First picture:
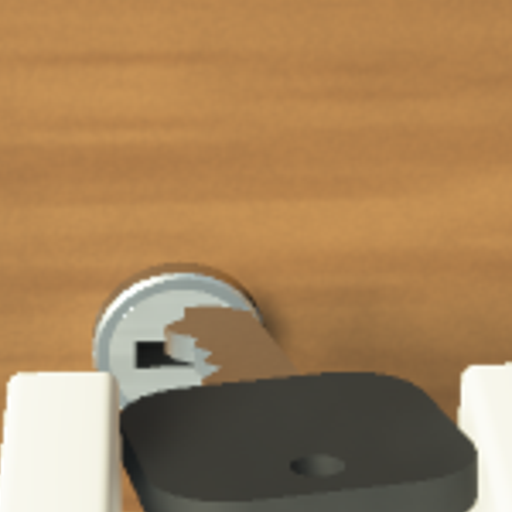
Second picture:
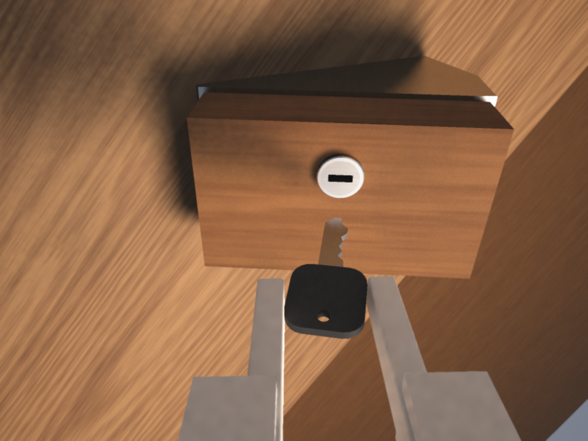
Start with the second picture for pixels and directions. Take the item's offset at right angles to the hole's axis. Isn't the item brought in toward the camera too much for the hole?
No
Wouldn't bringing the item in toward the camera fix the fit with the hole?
Yes
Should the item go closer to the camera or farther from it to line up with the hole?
Closer
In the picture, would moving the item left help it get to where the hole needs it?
No
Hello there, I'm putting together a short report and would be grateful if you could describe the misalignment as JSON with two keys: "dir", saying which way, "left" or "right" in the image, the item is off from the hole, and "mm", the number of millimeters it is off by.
{"dir": "left", "mm": 1.7}
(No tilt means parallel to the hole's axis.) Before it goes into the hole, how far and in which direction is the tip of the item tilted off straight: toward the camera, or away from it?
10.0° toward the camera
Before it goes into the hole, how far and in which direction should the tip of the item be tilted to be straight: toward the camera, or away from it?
10.0° away from the camera
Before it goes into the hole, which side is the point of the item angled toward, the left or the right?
It's angled toward the right.
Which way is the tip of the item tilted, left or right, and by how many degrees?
Right, 7.4 degrees
